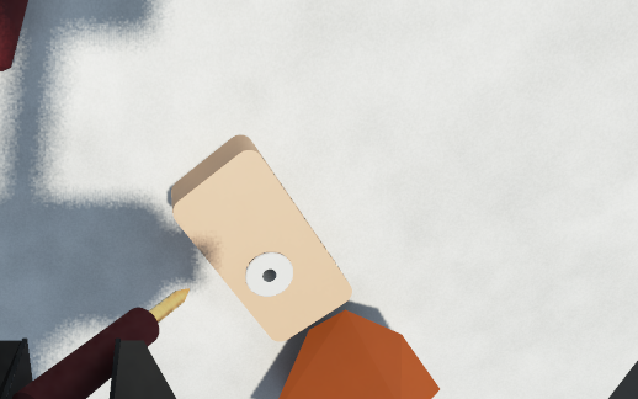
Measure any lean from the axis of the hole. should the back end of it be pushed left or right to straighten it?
right
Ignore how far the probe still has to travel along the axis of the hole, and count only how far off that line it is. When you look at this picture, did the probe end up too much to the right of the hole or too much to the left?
left
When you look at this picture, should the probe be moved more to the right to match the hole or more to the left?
right
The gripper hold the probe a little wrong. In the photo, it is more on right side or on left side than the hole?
Left side
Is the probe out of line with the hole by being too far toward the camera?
Yes
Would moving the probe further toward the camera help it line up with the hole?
No
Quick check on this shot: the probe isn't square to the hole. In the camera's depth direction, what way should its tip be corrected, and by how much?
Toward the camera, 10.5°
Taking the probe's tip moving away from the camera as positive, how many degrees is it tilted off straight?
10.5°
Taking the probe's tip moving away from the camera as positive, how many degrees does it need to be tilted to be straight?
-10.5°
